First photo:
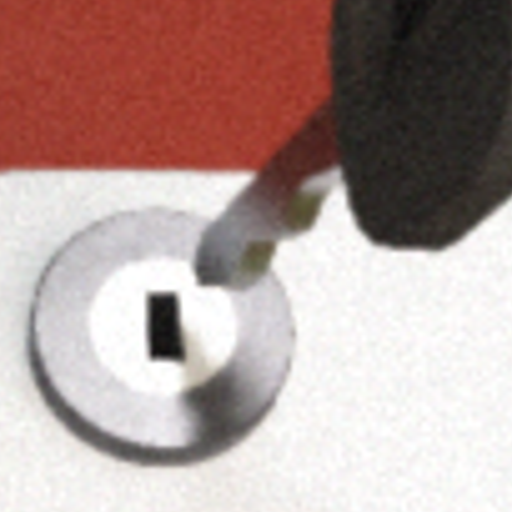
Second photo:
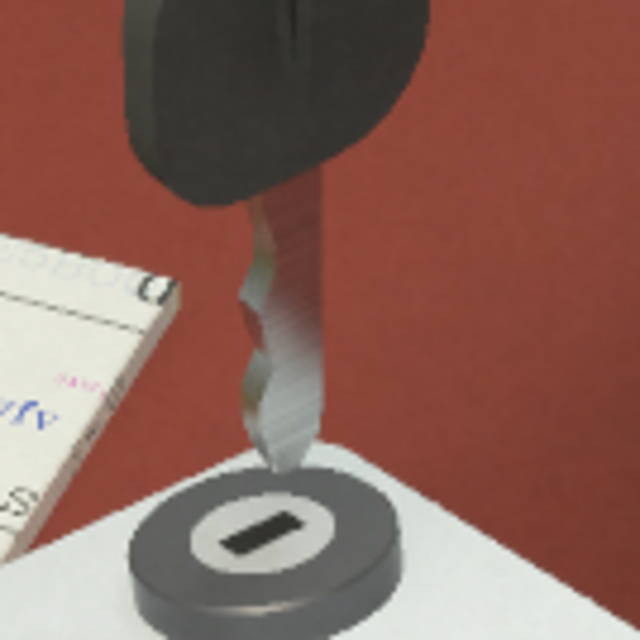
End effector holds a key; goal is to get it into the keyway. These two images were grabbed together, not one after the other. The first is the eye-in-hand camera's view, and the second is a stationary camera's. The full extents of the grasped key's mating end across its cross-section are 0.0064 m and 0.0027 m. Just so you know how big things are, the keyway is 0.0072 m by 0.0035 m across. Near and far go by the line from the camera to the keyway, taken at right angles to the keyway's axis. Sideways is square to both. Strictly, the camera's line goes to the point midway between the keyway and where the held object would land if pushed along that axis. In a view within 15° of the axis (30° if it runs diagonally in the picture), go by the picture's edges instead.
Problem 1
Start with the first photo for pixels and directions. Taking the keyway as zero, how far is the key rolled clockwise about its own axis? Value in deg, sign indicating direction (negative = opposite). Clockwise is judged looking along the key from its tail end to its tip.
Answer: -2

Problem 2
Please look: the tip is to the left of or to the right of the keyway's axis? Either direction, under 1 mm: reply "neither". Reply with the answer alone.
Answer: right

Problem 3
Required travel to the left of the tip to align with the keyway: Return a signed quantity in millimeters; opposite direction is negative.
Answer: 2.2

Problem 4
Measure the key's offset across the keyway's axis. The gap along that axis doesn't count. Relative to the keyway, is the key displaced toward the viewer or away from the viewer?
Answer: Away from the viewer

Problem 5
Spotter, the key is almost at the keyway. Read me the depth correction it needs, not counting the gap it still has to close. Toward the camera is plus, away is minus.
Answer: +2.0 mm

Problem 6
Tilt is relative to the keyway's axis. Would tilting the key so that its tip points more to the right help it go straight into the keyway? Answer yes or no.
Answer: yes

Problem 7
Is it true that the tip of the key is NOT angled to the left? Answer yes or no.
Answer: no
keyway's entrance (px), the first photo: (163, 326)
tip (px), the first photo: (207, 280)
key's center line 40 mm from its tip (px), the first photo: (417, 68)
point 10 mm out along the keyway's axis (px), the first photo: (179, 280)
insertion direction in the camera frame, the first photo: [0.00, 0.39, 0.92]
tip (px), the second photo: (280, 462)
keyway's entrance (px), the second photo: (262, 534)
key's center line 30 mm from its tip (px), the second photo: (279, 168)
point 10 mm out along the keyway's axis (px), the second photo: (247, 431)
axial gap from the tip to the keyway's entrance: 7.7 mm
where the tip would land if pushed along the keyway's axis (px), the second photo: (290, 541)
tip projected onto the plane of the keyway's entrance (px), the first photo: (194, 315)
